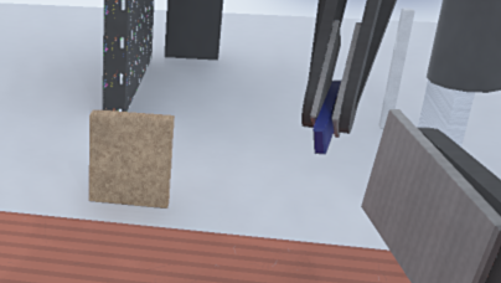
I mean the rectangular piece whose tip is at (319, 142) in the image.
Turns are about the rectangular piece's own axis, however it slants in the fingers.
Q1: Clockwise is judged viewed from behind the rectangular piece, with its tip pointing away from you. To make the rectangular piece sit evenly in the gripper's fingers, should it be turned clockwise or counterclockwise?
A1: Counterclockwise
